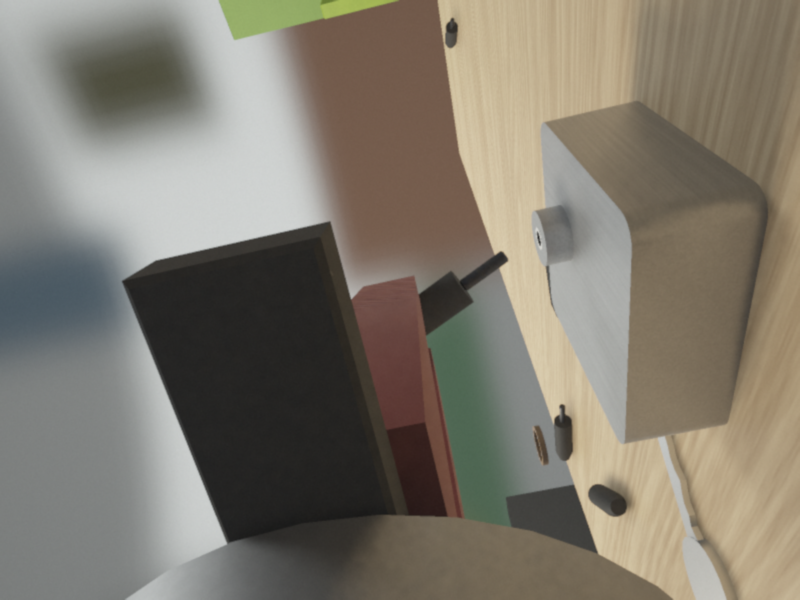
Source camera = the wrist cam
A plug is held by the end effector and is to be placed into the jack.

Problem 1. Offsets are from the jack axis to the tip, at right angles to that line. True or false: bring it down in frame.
False
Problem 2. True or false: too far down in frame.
True
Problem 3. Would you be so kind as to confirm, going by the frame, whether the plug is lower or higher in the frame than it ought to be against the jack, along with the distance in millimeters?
Lower, 2.4 mm
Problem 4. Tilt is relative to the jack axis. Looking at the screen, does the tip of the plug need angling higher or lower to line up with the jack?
Lower
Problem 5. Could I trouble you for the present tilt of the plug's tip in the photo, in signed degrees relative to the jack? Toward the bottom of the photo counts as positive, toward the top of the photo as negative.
-24°
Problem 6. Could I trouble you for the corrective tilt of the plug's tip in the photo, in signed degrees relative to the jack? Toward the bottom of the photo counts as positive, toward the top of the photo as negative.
+24°
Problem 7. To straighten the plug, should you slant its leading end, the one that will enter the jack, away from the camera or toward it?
away
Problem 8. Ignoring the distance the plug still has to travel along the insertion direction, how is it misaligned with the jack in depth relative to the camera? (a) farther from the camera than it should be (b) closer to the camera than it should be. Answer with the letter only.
b
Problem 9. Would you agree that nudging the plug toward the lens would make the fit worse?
Yes
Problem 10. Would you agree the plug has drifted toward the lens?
Yes
